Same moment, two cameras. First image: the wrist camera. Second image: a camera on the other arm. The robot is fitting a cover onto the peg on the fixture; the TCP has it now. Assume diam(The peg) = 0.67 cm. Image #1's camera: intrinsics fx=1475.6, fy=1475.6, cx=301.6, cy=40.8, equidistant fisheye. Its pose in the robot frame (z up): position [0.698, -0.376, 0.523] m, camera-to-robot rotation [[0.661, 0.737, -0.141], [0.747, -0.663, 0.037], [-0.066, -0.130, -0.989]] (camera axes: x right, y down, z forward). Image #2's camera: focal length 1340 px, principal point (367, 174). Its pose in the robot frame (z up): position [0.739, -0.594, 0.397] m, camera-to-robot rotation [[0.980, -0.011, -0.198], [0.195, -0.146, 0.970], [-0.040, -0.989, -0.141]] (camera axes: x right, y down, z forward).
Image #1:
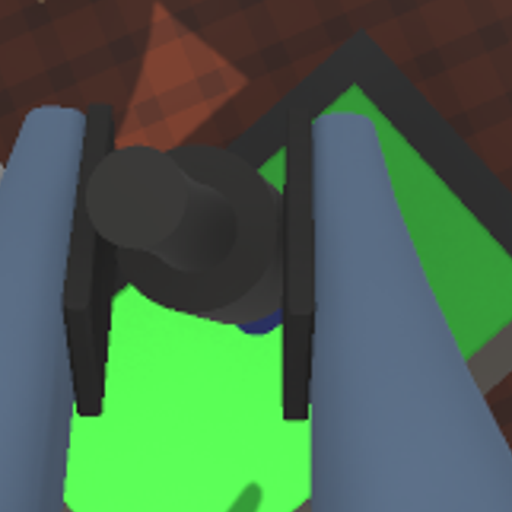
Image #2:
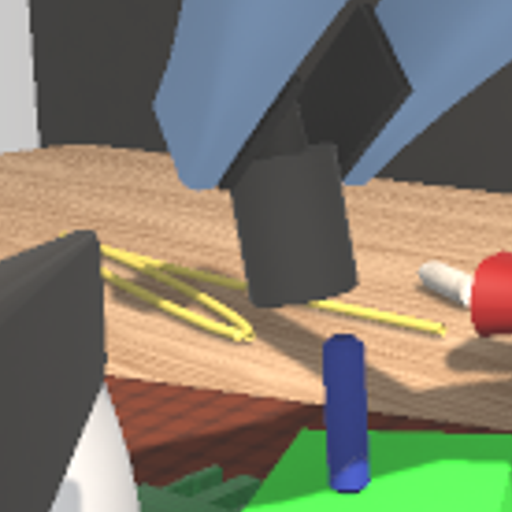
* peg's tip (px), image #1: (255, 309)
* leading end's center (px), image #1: (235, 250)
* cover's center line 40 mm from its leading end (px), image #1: (153, 206)
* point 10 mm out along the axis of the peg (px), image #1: (246, 313)
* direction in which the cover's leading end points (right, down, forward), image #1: [0.14, 0.24, 0.96]
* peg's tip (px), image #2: (342, 337)
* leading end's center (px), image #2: (304, 294)
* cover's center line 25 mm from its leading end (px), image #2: (277, 139)
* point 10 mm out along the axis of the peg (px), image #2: (340, 274)
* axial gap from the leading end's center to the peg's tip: 0.006 m
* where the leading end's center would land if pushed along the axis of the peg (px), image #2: (306, 330)
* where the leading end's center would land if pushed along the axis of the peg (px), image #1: (240, 250)
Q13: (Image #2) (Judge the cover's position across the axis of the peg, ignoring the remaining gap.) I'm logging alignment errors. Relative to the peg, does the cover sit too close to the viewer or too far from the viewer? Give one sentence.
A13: It sits too far from the viewer.
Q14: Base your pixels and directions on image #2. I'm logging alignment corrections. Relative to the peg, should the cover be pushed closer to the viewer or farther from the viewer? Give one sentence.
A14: It should be pushed closer to the viewer.
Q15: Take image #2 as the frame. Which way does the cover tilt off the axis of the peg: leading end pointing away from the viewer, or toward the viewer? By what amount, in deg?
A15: toward, 3°
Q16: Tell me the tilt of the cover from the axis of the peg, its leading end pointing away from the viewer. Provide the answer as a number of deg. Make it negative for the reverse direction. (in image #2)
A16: -3
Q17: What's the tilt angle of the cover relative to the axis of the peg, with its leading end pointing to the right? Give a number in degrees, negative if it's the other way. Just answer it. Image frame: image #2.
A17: 7
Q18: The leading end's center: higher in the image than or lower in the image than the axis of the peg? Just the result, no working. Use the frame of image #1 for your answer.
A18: higher
